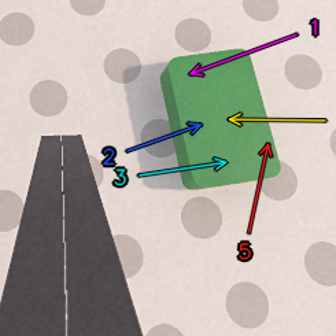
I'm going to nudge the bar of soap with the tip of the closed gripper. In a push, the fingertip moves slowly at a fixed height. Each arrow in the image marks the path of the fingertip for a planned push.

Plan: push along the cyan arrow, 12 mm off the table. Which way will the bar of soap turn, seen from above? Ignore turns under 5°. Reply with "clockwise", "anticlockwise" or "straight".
anticlockwise
